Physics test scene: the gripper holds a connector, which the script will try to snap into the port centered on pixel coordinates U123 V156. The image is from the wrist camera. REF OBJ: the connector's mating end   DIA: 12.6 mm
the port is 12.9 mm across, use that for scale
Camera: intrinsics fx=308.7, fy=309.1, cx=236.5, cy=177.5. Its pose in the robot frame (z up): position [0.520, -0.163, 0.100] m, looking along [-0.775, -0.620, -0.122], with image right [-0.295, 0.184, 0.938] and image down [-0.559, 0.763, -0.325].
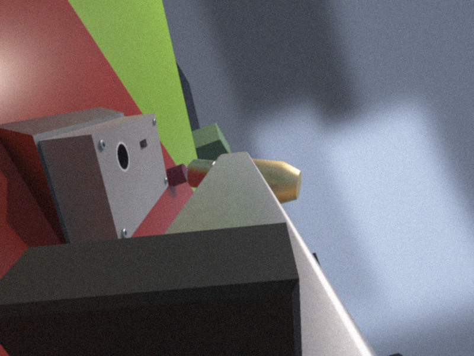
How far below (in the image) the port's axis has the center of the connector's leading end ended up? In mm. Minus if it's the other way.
10.9
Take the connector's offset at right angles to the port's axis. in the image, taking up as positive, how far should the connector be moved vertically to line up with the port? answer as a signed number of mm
+10.9 mm
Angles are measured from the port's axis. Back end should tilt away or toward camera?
away
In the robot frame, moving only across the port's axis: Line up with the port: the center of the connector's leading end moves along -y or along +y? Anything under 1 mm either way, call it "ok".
-y
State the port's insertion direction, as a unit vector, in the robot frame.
[0.19, -0.14, -0.97]
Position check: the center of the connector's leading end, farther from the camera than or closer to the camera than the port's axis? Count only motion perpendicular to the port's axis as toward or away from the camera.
closer
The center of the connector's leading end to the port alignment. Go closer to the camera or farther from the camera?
farther
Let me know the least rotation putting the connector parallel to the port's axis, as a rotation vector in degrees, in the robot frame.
[19, -5, 5]
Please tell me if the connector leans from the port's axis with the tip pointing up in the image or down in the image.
up
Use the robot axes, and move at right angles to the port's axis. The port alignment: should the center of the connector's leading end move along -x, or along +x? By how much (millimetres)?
-x, 4.5 mm
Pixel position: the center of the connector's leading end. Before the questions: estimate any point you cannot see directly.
(190, 172)
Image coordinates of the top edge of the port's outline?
(121, 143)
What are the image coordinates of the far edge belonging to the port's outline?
(128, 156)
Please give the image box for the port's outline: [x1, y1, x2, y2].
[117, 143, 128, 169]
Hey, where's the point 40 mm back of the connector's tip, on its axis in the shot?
(279, 182)
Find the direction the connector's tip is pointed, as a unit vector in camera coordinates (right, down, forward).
[-0.94, -0.11, 0.33]
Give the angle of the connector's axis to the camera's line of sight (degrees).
62°
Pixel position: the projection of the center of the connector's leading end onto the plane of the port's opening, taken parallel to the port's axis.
(112, 181)
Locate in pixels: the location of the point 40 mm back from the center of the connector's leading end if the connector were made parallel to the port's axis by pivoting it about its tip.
(280, 162)
